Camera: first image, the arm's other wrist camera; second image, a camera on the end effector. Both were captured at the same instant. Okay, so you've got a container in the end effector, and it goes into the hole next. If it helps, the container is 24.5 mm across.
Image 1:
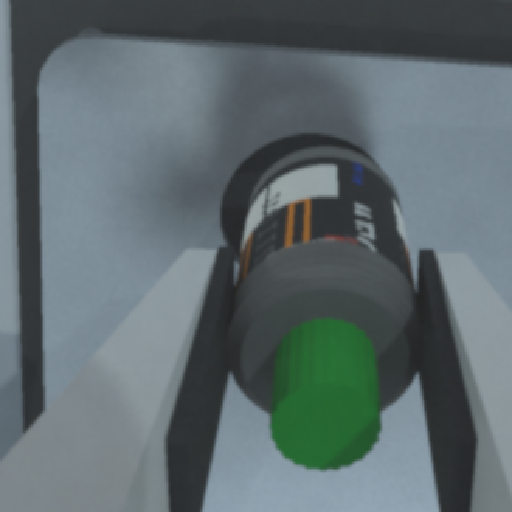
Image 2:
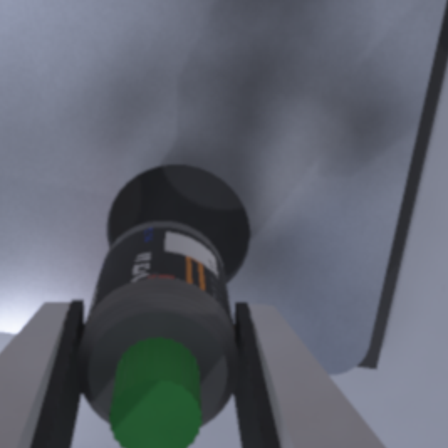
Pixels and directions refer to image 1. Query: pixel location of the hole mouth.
[308, 215]
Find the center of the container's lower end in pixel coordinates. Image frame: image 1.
[325, 210]
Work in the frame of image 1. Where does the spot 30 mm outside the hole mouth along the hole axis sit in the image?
[327, 302]
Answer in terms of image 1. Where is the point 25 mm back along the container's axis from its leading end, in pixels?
[325, 295]
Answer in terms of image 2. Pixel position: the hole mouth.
[178, 234]
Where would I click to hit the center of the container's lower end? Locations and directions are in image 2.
[163, 276]
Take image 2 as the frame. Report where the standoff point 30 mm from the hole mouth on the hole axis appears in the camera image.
[159, 296]
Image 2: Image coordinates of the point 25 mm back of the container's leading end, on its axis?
[160, 331]
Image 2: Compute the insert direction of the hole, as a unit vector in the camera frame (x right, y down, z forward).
[0.06, -0.34, 0.94]
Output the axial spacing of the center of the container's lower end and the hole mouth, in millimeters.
10.0 mm
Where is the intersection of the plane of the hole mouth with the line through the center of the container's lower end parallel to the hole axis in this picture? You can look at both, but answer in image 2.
[168, 257]
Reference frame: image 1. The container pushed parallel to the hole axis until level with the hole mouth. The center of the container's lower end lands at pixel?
[319, 186]
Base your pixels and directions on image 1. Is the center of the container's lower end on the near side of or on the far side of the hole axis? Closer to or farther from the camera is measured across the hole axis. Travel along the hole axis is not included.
Near side
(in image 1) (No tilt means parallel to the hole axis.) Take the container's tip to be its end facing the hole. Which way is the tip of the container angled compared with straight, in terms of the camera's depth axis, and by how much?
Toward the camera, 2°
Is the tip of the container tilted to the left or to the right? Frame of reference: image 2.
The tip is tilted to the left.
